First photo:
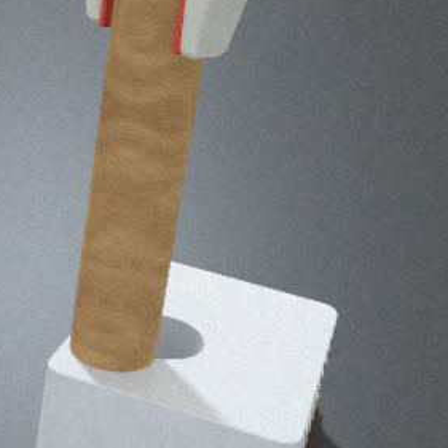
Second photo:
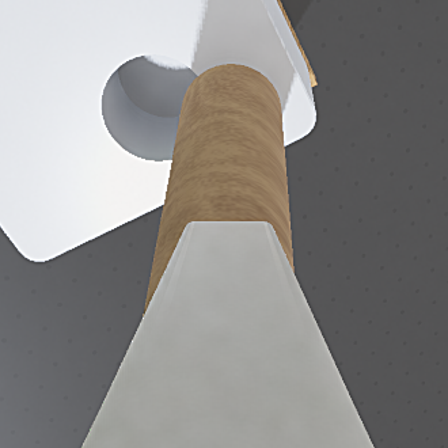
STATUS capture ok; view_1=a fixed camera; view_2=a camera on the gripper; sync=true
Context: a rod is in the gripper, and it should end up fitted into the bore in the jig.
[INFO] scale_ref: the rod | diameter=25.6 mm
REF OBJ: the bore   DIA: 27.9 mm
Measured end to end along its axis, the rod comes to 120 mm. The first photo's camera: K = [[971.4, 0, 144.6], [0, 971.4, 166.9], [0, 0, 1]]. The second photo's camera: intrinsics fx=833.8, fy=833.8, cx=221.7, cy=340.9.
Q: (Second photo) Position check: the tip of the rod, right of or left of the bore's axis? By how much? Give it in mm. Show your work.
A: Tip at (231, 114), bore at (155, 110)
Gap along the axis ≈ 0.5 mm
Pushed straight in, it lands at (231, 113)
Its miss has a component of 75.4 px right
Scale that way ≈ 3.93 px/mm
Offset = 75.4 / 3.93 = 19.2 mm
So: right, 19.2 mm
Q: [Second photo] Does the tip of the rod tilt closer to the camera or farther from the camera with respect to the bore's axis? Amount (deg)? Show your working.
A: Tip at (231, 114)
50 mm back along its center line: (226, 205)
If it were straight, that would be at (226, 200)
The difference has a component of 5.5 px farther from the camera
At about 4.43 px/mm, that's 5.5 / 4.43 = 1.2 mm
Its back end leans asin(1.2 / 50) = 1° that way, so its tip points closer to the camera
So: closer, 1 degree
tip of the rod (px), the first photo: (112, 349)
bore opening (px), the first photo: (159, 335)
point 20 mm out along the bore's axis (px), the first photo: (170, 277)
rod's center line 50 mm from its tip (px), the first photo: (136, 189)
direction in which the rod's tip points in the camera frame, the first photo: [-0.14, 0.94, 0.30]
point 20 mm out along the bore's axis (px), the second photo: (147, 139)
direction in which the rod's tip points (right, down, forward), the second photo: [0.03, -0.60, 0.80]
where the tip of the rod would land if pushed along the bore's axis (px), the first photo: (112, 350)
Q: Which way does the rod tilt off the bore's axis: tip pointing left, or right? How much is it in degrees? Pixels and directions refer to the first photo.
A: right, 1 degree
